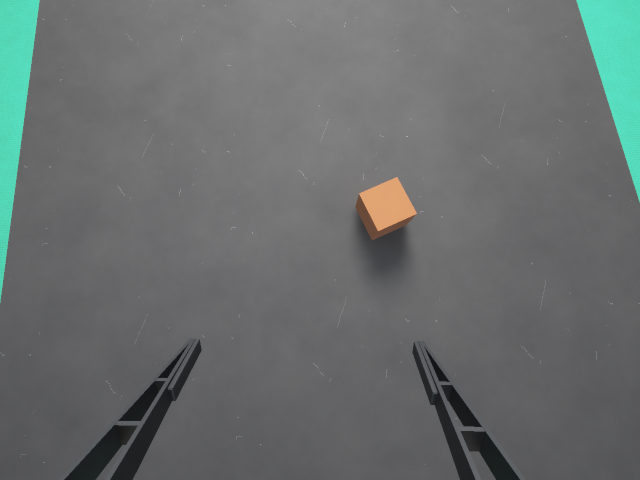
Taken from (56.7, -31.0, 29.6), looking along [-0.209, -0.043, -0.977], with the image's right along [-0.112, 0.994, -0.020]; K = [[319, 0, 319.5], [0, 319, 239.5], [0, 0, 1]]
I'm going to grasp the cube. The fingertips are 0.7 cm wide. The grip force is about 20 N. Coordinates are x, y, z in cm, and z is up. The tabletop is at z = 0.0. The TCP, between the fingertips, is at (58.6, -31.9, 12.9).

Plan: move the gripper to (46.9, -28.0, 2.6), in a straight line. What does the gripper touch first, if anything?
Nothing

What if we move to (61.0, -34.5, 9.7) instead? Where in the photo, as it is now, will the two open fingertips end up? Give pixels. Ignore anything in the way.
(170, 375) and (350, 378)

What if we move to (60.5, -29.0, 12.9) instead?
(250, 393) and (470, 396)
